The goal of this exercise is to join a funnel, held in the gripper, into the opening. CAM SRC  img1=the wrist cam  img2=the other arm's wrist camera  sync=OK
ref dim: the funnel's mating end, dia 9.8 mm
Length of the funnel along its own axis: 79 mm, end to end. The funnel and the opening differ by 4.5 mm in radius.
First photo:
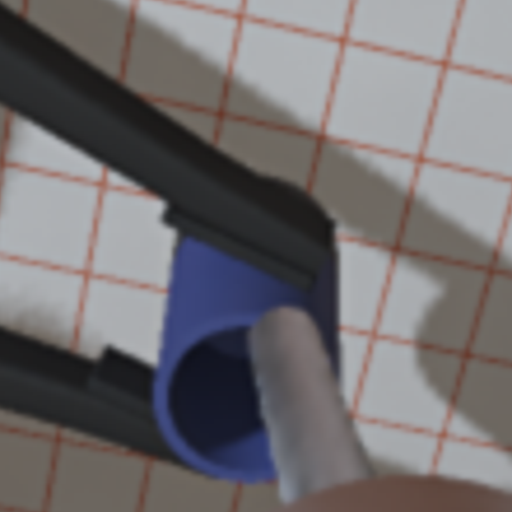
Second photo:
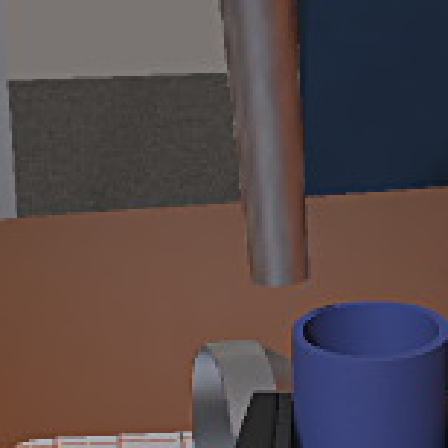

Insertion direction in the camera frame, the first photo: [-0.04, -0.54, 0.84]
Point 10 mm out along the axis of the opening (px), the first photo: (245, 440)
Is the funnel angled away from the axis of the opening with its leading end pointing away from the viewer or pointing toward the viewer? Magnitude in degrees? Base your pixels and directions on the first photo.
0°
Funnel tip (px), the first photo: (283, 340)
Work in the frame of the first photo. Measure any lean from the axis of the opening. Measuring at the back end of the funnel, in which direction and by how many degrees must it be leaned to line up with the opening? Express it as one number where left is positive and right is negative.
+8°
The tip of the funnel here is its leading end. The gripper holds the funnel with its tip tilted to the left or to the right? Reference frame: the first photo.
The tip is tilted to the left.
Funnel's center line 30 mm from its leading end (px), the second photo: (260, 44)
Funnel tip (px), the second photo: (280, 279)
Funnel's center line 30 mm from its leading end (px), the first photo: (323, 470)
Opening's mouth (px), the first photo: (248, 400)
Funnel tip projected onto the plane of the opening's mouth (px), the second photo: (283, 332)
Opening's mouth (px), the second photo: (370, 329)
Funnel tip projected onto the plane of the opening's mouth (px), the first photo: (284, 312)
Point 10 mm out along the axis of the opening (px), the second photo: (370, 259)
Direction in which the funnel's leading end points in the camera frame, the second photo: [0.06, 0.94, 0.33]
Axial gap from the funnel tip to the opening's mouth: 7.5 mm
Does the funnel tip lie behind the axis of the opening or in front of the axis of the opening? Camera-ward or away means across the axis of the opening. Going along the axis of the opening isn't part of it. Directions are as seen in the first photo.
In front
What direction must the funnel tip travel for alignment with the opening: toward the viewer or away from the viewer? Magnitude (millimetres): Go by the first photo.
Away, 11.3 mm
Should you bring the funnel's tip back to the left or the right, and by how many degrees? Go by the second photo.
The left, 3°
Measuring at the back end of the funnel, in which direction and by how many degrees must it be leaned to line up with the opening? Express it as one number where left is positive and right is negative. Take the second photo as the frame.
-3°
